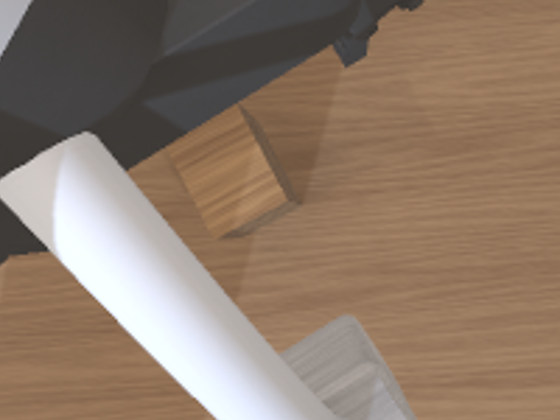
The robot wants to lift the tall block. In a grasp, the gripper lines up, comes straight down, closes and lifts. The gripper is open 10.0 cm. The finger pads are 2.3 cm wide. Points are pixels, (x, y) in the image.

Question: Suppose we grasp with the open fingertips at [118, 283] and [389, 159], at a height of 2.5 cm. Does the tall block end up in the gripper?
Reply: Yes
